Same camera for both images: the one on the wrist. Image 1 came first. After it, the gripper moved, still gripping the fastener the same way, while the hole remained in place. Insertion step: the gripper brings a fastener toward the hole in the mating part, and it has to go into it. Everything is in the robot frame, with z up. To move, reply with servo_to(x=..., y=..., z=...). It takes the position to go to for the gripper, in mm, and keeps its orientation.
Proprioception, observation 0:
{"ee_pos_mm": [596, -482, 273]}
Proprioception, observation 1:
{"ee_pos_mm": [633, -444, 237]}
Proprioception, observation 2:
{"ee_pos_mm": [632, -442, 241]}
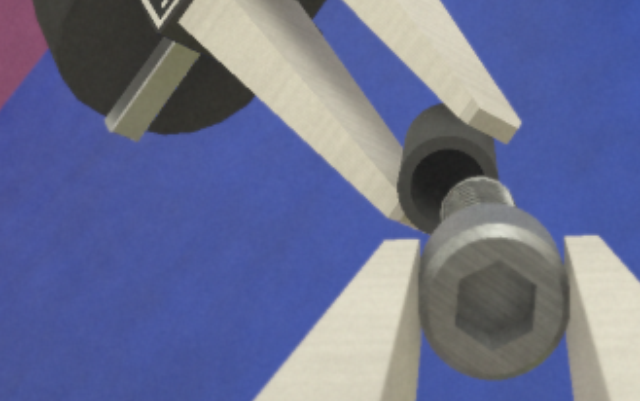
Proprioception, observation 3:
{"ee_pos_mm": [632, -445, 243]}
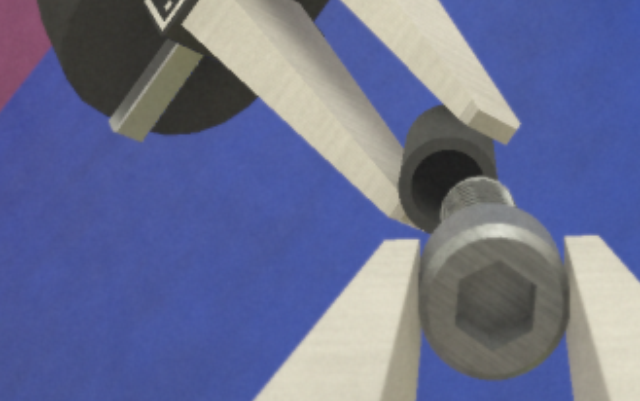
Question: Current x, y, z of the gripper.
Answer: [632, -445, 243]
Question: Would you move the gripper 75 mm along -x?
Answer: servo_to(x=557, y=-445, z=243)
